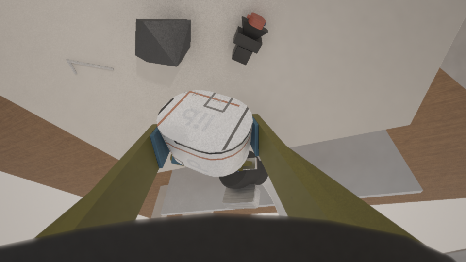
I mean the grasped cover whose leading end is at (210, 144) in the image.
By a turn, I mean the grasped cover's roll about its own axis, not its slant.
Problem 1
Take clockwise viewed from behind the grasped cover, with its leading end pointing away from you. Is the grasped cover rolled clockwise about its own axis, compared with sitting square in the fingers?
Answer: Yes
